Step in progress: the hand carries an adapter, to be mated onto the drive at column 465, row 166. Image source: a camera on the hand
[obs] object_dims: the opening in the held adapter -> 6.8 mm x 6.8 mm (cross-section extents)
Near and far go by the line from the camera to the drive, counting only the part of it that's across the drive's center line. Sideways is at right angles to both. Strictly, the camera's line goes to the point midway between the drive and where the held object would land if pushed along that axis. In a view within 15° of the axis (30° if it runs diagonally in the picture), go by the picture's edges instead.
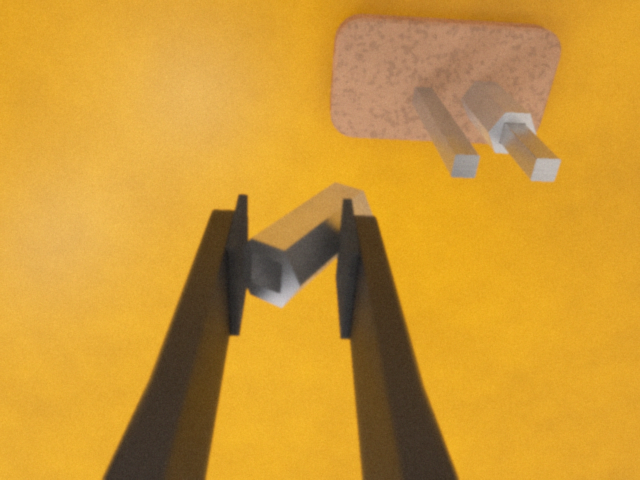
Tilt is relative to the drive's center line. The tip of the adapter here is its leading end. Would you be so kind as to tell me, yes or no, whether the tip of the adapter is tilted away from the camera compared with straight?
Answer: Yes
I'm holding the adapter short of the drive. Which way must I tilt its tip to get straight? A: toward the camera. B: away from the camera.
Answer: A
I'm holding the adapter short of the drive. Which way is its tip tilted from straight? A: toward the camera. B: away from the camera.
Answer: B
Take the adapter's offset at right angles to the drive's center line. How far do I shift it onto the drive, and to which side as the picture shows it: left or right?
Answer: 30.4 mm to the right
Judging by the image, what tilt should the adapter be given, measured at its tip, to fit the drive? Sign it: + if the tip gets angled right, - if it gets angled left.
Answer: -26°
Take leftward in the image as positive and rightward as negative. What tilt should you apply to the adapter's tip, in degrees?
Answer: 26°
